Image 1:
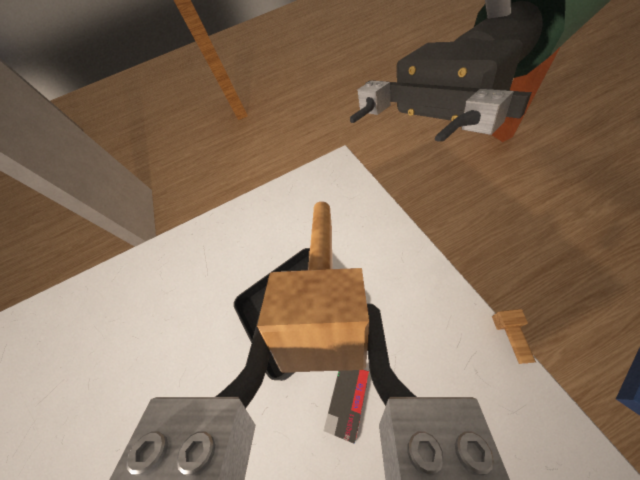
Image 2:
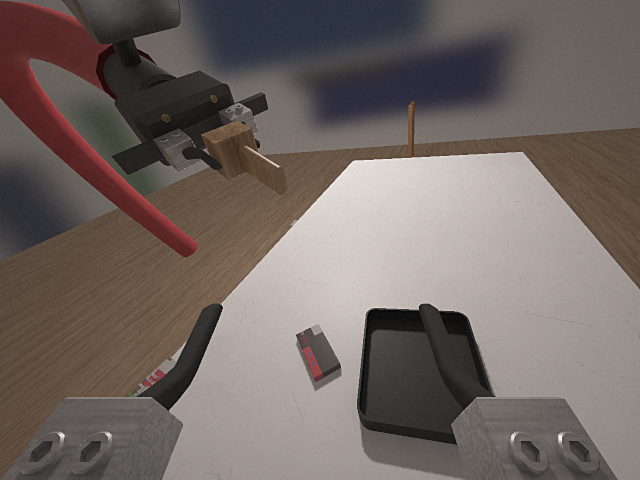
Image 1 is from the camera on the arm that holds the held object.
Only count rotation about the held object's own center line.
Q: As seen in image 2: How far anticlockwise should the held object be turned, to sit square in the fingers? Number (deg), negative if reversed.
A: +4

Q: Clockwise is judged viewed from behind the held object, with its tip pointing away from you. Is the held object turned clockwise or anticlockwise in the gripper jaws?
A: anticlockwise

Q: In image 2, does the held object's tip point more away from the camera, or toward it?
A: toward
